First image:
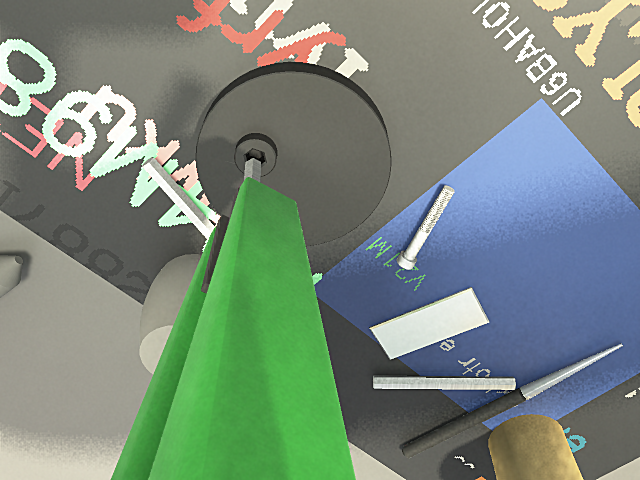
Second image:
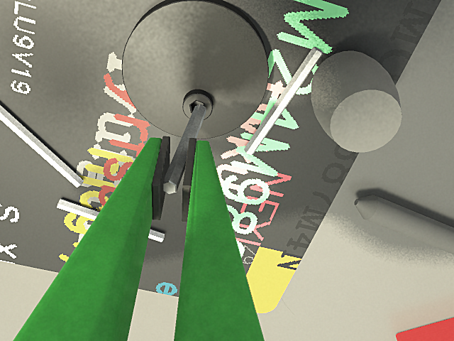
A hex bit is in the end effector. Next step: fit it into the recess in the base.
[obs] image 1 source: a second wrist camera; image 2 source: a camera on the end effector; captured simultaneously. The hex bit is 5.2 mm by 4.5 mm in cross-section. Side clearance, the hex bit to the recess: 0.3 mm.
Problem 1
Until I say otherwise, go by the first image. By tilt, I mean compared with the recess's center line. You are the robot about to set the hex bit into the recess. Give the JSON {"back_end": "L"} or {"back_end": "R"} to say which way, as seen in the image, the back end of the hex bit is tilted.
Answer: {"back_end": "R"}

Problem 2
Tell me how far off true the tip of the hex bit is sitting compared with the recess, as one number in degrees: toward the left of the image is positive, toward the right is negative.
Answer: 3°

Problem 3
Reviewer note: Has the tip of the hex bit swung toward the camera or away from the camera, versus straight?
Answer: The tip has swung 7° away from the camera.

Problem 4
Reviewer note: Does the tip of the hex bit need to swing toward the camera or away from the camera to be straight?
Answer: The tip needs to swing 7° toward the camera.

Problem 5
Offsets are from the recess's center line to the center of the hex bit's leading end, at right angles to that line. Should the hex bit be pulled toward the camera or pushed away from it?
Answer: pulled

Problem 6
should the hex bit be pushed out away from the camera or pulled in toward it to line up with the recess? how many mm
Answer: pulled in toward the camera, 1.3 mm

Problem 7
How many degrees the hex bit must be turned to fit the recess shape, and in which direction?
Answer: 11° counterclockwise
